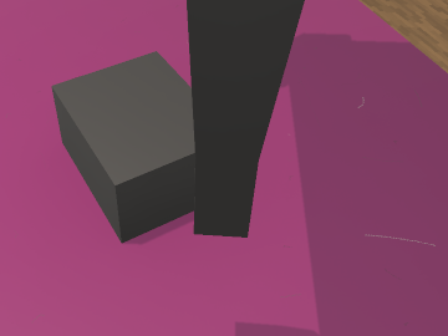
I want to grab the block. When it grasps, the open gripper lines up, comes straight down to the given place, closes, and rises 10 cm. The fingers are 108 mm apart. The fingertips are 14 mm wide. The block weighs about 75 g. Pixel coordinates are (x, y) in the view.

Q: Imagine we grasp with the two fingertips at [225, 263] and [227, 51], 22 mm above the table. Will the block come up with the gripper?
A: No
